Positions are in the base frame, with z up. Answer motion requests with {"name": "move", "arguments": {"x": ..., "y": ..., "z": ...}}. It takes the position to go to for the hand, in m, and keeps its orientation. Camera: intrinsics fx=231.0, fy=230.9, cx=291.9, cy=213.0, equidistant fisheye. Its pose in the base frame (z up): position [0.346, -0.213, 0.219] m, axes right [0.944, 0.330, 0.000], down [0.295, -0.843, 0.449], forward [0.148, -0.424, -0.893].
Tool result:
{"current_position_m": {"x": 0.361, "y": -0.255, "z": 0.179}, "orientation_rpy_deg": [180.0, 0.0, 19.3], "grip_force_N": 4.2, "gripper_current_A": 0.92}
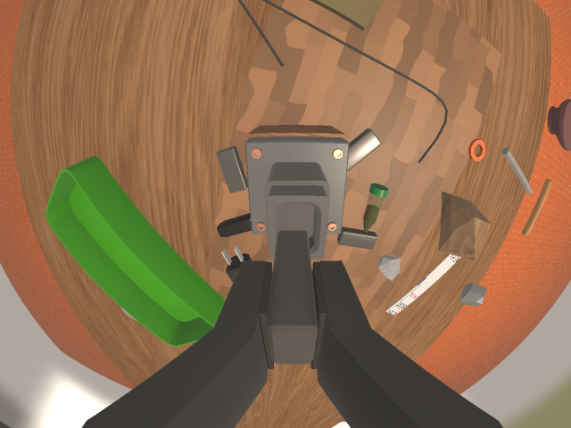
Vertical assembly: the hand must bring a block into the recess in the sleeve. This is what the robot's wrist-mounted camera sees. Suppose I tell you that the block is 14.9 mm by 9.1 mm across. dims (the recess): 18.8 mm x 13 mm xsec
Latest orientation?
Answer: [180.0, 0.0, 19.3]
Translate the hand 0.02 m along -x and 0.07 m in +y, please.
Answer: {"name": "move", "arguments": {"x": 0.341, "y": -0.185, "z": 0.179}}
